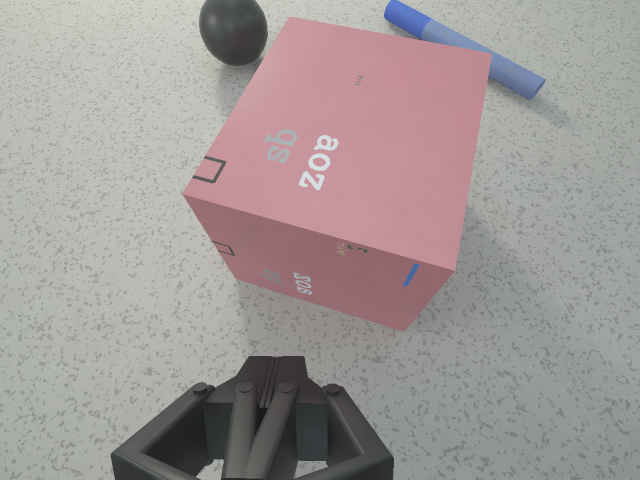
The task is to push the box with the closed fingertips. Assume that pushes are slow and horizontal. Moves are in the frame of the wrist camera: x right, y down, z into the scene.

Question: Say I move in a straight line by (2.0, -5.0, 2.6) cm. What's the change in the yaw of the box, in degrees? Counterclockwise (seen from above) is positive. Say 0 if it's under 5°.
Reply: 0
